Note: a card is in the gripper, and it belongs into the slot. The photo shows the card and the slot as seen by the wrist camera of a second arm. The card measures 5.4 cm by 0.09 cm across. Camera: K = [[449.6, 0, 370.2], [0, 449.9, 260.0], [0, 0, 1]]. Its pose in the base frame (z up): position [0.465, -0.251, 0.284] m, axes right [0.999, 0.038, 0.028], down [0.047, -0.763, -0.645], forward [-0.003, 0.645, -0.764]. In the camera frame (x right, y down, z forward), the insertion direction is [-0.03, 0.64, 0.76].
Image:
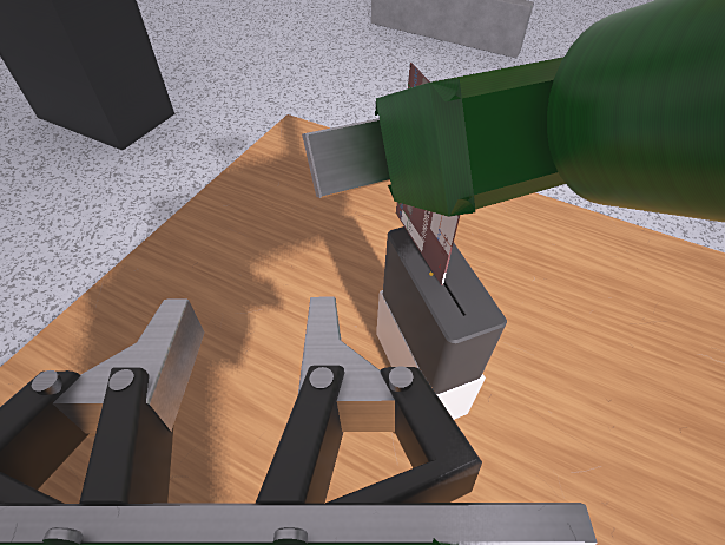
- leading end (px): (417, 247)
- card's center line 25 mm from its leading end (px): (423, 212)
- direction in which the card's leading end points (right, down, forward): [-0.03, 0.64, 0.76]
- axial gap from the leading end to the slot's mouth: 0 mm
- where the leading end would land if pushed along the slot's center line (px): (417, 247)
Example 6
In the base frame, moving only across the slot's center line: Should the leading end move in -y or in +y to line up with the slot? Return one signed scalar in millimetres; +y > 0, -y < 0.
-16
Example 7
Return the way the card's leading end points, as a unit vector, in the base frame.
[0.00, 0.00, -1.00]
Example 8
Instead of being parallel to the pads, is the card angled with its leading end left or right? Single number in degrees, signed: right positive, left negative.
0
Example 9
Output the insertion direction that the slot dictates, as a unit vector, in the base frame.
[0.00, 0.00, -1.00]
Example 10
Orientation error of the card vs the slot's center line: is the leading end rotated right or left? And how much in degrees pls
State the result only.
0 degrees
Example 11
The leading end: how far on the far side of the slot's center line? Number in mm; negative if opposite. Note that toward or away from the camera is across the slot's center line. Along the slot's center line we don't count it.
+14
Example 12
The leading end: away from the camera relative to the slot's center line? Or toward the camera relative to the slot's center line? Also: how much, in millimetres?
away, 14 mm
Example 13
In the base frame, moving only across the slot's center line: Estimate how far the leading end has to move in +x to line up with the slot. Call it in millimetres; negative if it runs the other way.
+10
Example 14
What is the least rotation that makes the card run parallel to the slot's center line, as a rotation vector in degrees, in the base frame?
[0, 0, 0]
